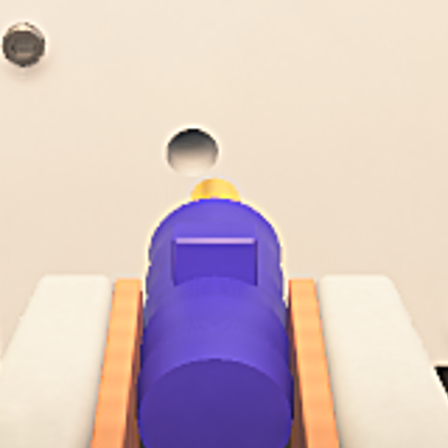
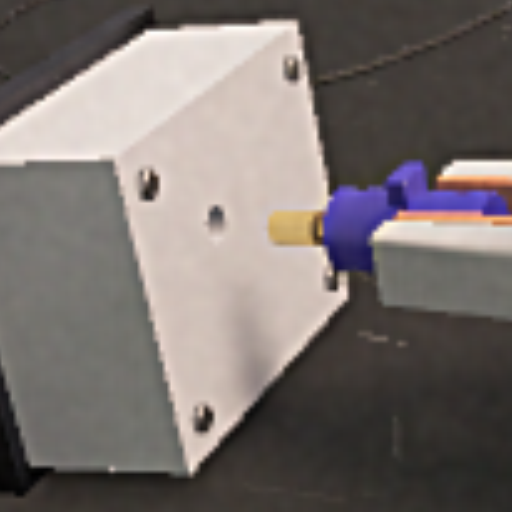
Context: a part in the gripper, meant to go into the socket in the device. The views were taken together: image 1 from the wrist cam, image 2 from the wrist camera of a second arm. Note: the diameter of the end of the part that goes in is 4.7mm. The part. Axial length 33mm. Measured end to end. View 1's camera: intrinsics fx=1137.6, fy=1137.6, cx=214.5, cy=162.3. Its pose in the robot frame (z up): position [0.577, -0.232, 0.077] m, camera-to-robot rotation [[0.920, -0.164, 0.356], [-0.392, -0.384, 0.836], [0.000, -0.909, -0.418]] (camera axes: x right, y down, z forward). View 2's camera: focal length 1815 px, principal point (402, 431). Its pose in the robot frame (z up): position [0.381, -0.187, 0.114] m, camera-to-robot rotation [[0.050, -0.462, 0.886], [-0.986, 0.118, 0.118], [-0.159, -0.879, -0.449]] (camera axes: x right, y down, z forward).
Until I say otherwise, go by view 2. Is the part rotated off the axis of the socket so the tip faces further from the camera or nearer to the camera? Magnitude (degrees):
5° further
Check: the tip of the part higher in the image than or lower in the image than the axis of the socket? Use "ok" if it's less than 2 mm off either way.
ok
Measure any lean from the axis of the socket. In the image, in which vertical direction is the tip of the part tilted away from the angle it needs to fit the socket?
Up
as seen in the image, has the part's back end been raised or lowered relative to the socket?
it's been lowered.
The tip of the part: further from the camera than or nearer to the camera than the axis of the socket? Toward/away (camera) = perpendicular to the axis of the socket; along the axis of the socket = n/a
further
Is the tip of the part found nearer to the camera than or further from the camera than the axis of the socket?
further
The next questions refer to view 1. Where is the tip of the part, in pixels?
(214, 199)
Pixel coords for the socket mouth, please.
(192, 152)
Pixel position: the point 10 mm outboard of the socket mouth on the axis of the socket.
(200, 196)
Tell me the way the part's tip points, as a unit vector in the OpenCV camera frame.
[0.00, -0.43, 0.90]
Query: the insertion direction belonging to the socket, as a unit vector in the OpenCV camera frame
[-0.09, -0.42, 0.90]
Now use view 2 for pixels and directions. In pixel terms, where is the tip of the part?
(275, 227)
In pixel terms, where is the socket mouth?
(216, 224)
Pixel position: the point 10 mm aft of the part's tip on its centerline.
(338, 229)
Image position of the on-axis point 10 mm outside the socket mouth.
(281, 223)
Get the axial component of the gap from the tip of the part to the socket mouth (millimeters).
8.2
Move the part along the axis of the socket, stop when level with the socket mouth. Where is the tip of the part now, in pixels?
(223, 228)
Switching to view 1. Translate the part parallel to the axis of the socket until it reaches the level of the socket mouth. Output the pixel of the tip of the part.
(207, 163)
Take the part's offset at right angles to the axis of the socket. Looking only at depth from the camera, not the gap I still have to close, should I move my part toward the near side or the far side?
Toward the near side.
